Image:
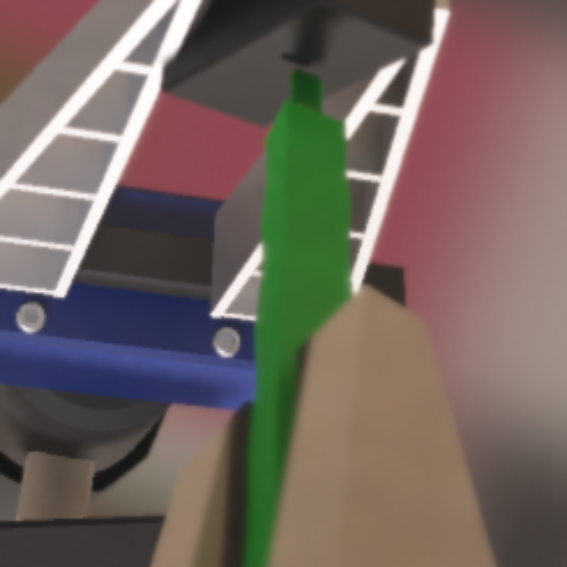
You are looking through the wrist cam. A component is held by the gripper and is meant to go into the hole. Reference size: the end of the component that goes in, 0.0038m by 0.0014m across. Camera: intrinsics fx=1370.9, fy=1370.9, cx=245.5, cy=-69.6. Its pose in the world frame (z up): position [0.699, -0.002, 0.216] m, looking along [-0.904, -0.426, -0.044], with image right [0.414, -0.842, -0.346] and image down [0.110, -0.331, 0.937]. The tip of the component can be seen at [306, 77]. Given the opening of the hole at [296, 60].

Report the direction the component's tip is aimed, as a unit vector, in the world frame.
[-0.85, -0.28, -0.45]
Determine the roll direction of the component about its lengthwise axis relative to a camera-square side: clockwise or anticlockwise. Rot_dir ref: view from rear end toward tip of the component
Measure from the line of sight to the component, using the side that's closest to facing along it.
clockwise
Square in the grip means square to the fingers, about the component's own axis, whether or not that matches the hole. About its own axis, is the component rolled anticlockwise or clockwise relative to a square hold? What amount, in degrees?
Unclear from this view: somewhere between 9° clockwise and 24° anticlockwise. I'd look again from closer, or from another side.
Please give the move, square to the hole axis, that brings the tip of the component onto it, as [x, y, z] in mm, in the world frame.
[0.1, 1.6, -0.1]
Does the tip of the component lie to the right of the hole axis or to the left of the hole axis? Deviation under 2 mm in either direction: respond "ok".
ok
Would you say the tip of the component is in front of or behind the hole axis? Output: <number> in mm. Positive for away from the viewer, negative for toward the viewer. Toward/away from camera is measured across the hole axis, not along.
1
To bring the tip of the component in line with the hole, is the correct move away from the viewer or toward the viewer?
toward
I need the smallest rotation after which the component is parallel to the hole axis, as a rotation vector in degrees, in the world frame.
[15, -29, -9]
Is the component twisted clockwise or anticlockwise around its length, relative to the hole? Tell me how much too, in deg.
Can't tell exactly from this view: probably between 7° anticlockwise and 39° anticlockwise. A closer look or another angle would help.
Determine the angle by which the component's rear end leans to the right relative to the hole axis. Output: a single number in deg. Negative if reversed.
1
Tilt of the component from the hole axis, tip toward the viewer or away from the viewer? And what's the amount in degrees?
away, 34°
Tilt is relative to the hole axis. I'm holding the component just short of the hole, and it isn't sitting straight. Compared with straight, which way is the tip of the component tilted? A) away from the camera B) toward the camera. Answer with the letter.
A
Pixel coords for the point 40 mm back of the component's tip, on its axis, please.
[304, 314]
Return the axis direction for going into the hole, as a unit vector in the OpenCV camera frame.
[0.07, -0.85, 0.52]
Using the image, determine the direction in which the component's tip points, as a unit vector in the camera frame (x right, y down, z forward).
[0.04, -0.42, 0.90]
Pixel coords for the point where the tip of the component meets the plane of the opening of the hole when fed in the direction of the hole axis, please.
[307, 64]
